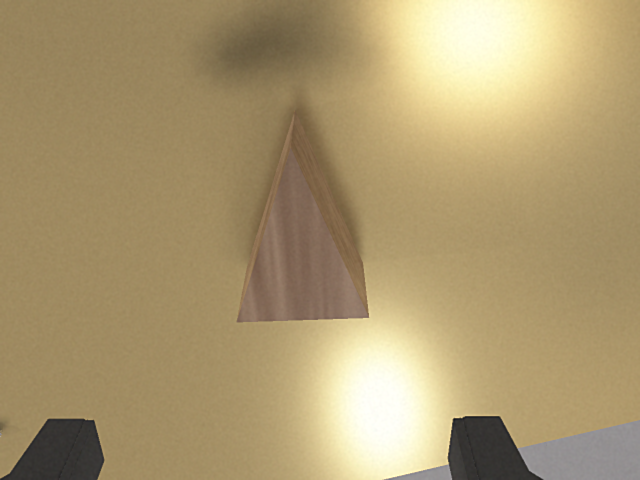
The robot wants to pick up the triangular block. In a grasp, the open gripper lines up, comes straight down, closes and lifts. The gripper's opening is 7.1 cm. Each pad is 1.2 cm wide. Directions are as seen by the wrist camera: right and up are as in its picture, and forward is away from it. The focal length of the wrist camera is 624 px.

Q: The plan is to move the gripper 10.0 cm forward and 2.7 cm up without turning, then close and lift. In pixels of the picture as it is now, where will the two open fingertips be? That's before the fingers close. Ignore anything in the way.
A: [198, 277] and [393, 276]

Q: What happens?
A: The fingers miss it, and close on air.
